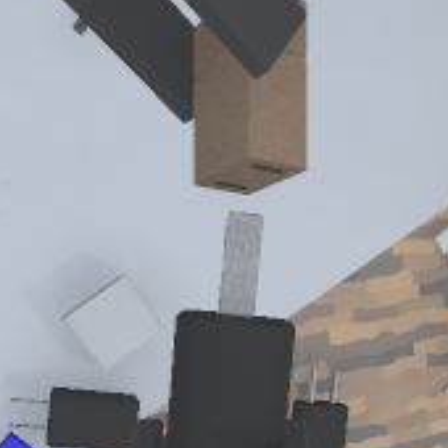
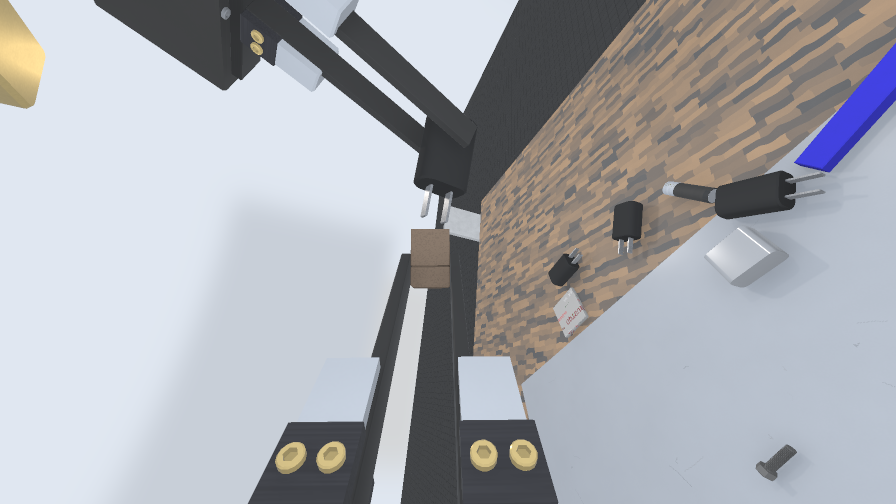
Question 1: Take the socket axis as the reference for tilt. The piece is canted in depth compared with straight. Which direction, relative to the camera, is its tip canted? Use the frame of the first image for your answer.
Toward the camera
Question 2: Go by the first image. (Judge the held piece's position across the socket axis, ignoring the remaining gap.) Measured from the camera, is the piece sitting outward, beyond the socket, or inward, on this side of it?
Outward
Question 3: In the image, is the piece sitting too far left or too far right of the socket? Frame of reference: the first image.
Left
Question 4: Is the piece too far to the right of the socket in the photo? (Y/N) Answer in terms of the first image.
N
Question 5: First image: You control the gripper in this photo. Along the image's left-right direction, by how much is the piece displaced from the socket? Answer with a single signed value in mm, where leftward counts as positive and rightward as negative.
+0.8 mm
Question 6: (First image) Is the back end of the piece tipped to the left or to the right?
left
